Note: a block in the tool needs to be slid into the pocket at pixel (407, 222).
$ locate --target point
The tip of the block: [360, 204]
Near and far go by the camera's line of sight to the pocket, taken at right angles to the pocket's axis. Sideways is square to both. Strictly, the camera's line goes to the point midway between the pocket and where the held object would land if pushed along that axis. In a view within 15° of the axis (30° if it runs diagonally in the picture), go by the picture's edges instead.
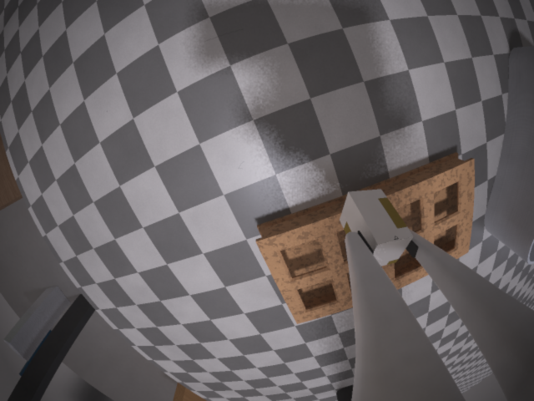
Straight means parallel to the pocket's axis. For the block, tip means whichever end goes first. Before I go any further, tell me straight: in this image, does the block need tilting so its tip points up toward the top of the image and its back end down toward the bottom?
No

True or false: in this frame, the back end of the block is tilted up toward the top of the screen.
False

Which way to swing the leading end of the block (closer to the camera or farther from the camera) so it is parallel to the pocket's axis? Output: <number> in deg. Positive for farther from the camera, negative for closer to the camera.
+19

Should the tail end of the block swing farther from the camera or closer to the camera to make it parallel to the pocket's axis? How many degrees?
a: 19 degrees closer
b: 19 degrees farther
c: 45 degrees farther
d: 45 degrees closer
a

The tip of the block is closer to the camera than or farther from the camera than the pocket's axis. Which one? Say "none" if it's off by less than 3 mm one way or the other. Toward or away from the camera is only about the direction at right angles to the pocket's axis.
Closer

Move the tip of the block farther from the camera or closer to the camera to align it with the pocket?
Farther

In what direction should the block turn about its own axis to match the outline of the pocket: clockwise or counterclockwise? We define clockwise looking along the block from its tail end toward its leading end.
Counterclockwise

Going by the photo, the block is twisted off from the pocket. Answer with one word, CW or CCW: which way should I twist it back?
CCW

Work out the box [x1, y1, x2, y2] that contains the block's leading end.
[339, 189, 381, 219]

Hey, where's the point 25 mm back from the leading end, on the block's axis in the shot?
[386, 251]

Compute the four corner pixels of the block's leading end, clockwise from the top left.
[348, 191], [381, 189], [370, 215], [339, 219]

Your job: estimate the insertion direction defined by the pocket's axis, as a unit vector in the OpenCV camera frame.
[-0.01, -0.35, 0.94]

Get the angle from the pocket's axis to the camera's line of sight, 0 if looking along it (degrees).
44 degrees

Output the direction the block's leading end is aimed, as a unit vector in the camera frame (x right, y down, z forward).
[-0.14, -0.64, 0.76]

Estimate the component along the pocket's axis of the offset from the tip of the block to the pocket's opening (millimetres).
15.0 mm

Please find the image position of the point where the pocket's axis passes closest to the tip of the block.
[421, 235]

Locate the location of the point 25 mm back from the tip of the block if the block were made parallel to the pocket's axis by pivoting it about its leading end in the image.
[385, 234]

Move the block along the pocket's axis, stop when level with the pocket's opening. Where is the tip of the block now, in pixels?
[349, 192]
